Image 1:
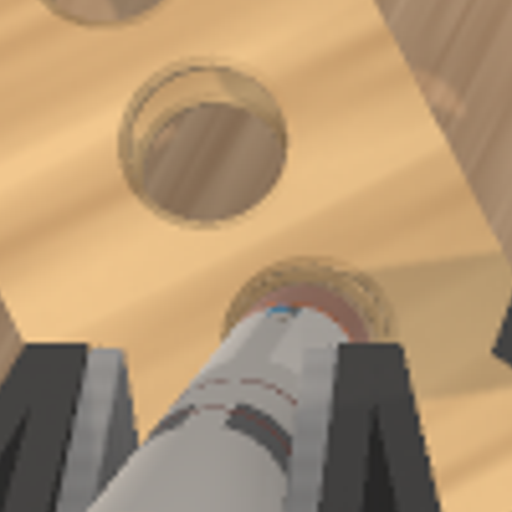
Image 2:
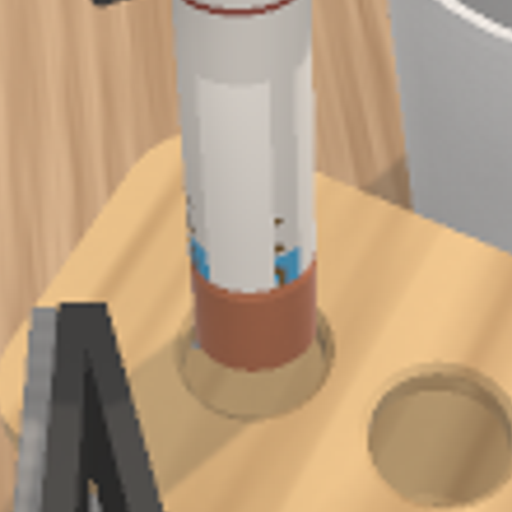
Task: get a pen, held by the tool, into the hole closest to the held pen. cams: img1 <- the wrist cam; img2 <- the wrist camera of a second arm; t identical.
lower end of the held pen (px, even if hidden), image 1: (303, 350)
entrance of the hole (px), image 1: (310, 344)
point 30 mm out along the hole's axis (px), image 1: (318, 330)
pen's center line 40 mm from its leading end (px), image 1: (218, 488)
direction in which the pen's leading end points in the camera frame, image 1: [-0.07, -0.03, 1.00]
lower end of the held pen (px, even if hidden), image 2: (256, 335)
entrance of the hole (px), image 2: (254, 348)
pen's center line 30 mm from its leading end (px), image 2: (242, 17)
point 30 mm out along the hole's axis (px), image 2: (246, 110)
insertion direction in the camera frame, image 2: [-0.01, 0.64, 0.76]
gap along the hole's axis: 0.9 mm
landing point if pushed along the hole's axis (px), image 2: (256, 341)
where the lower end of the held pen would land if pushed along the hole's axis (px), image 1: (303, 350)
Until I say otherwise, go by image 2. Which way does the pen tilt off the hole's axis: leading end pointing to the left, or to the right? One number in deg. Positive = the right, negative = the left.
1
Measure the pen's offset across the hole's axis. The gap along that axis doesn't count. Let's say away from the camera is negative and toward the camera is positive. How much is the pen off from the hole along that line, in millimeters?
-0.6 mm
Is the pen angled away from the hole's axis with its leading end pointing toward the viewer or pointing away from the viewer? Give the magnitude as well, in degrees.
toward, 13°
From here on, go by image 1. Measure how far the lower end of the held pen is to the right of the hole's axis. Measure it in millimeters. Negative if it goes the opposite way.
-0.5
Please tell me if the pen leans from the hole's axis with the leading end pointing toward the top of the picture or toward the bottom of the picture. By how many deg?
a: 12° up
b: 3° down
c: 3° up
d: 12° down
a
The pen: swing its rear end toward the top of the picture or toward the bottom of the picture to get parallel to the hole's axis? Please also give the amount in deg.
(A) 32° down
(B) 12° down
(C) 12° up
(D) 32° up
C
